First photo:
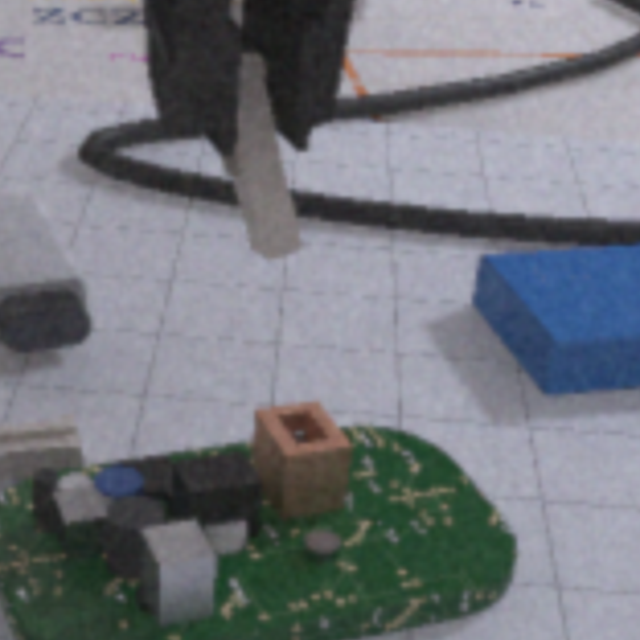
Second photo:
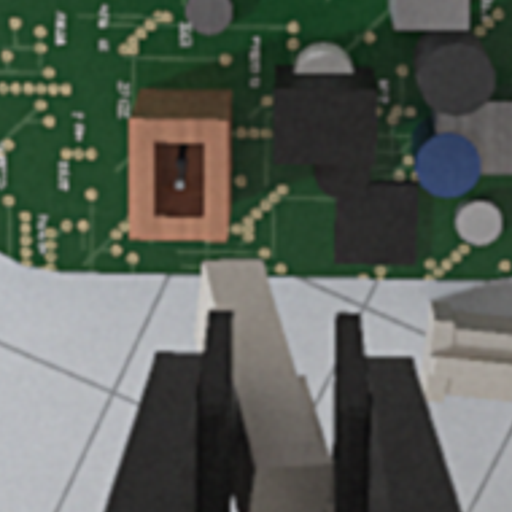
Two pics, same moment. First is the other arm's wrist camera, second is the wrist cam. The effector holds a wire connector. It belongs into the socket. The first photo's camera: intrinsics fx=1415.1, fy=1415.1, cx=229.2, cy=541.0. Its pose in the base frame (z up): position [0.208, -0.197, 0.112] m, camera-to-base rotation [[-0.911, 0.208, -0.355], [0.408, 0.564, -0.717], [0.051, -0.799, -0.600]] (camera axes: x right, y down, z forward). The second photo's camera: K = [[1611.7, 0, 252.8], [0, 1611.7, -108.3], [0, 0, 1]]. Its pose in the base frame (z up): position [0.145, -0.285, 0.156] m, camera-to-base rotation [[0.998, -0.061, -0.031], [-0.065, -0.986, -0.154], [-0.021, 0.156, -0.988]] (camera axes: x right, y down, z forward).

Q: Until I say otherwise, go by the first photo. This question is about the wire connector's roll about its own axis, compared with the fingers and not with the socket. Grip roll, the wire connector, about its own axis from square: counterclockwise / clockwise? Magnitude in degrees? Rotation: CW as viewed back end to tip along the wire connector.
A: clockwise, 6°
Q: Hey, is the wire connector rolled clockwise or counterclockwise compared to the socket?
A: clockwise
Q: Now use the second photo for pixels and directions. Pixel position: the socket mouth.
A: x=178, y=180
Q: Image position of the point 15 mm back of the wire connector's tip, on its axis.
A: x=265, y=437
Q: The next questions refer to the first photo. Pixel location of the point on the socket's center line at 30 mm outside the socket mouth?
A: x=323, y=209
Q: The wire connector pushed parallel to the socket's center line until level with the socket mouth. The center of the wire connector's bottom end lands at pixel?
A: x=263, y=432
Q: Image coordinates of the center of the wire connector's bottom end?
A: x=277, y=251
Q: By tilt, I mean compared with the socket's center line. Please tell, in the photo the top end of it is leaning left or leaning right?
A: left
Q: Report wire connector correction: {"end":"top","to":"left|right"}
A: {"end":"top","to":"right"}
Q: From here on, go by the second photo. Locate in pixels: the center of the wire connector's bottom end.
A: x=227, y=295
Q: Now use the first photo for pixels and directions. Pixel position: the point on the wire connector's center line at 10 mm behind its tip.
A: x=256, y=167
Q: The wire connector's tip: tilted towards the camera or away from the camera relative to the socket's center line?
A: towards
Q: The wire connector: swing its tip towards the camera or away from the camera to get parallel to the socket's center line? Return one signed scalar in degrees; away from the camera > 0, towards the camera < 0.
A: 10
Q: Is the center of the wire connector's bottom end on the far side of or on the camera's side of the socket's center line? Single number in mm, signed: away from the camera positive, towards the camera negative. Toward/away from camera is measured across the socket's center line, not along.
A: -1.9
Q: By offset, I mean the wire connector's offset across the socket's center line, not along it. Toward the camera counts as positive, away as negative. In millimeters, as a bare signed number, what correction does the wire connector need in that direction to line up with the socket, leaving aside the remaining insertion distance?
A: -1.9
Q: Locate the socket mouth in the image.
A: x=302, y=427
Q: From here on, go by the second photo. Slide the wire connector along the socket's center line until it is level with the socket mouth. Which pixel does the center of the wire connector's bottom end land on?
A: x=237, y=184
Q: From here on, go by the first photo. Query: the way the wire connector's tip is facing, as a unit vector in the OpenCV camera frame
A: [0.25, 0.87, 0.42]
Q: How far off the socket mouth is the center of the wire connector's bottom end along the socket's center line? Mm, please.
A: 25.2 mm
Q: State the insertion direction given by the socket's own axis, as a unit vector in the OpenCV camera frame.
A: [-0.05, 0.80, 0.60]
